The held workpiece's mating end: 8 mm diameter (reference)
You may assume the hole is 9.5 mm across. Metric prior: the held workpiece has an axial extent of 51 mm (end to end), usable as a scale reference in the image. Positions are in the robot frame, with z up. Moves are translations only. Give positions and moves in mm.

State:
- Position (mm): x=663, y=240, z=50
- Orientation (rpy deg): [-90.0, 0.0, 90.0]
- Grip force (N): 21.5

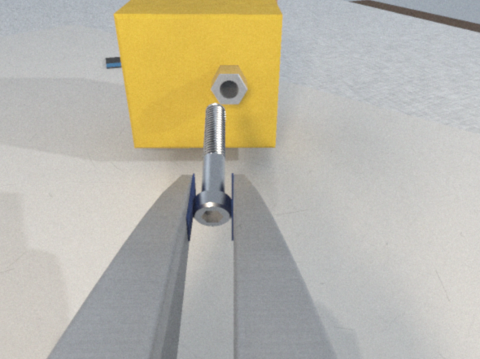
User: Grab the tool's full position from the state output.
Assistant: x=663, y=240, z=50
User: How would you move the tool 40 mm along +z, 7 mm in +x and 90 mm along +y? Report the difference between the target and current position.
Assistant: x=7, y=90, z=40
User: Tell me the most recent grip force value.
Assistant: 21.5 N
